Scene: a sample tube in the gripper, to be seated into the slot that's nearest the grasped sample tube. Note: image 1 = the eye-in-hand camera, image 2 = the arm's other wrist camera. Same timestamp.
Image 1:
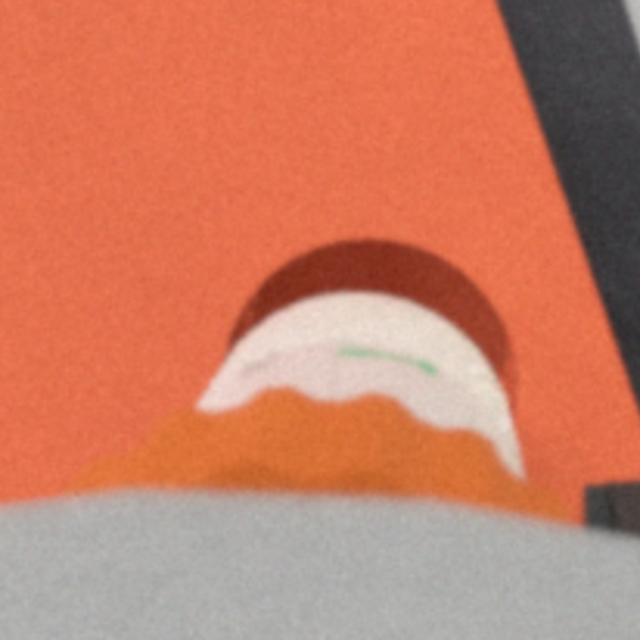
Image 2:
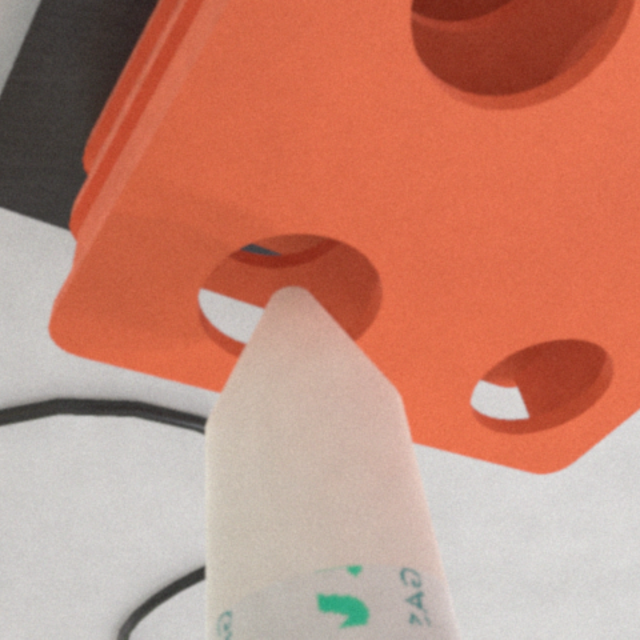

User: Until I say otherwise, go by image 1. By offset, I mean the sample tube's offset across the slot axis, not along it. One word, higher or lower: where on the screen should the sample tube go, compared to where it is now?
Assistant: higher
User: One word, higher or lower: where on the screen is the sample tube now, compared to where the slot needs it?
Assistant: lower
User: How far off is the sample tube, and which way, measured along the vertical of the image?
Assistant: 0.7 mm toward the bottom
